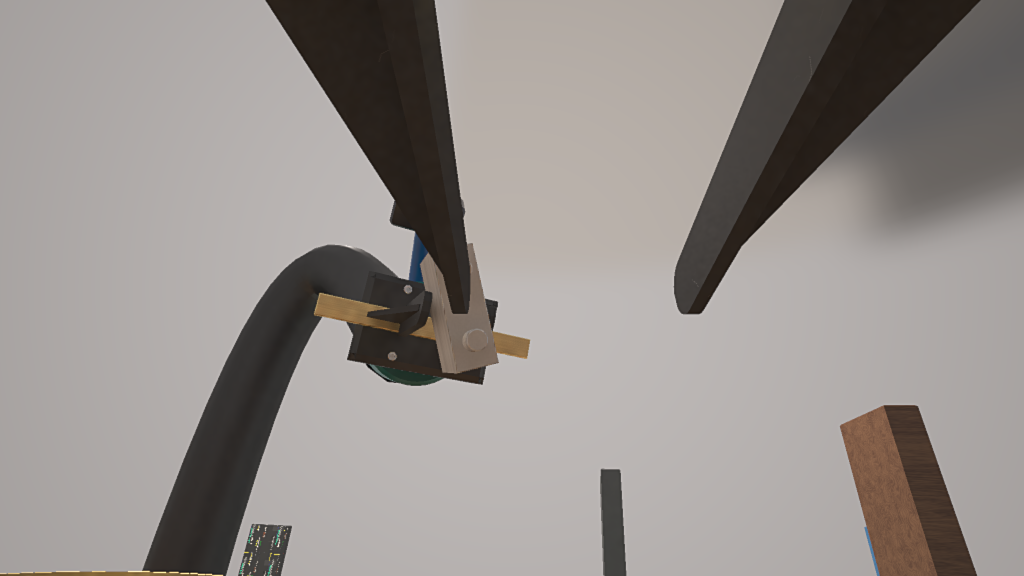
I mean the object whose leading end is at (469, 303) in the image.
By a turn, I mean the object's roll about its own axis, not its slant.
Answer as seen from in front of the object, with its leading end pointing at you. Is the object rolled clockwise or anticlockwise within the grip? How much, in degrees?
24 degrees anticlockwise
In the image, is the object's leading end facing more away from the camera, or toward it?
toward
